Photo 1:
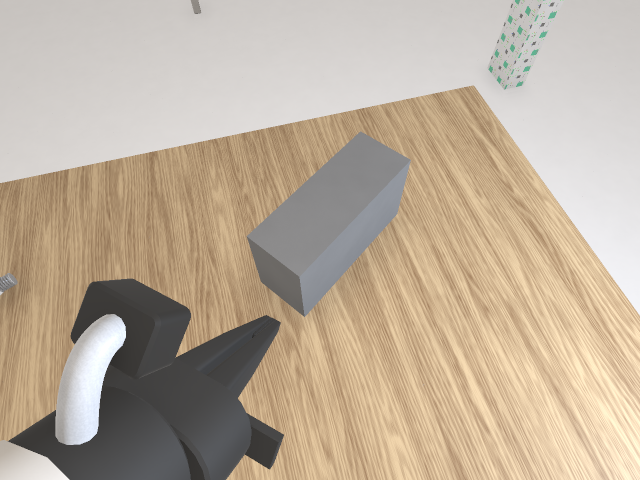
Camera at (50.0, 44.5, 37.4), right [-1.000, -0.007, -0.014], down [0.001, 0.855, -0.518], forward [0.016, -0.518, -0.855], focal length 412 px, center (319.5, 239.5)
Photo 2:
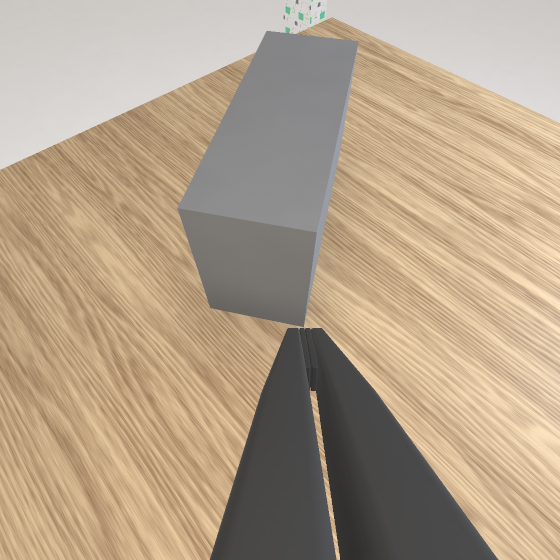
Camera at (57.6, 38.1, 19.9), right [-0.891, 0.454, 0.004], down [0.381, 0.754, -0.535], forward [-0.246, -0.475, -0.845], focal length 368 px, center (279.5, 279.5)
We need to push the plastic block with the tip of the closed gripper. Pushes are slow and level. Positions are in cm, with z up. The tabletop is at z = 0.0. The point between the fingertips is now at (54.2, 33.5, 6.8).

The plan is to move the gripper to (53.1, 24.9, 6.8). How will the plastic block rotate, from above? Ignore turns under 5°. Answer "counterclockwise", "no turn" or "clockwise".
clockwise

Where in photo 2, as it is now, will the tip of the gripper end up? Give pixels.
(240, 186)

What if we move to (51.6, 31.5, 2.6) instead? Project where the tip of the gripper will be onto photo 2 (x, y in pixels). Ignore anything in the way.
(323, 317)

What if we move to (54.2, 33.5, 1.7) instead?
(298, 378)

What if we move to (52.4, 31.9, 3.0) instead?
(316, 327)

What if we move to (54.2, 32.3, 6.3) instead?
(289, 319)

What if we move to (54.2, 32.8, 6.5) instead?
(295, 328)

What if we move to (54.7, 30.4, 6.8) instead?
(258, 282)

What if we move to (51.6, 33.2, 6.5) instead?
(355, 308)
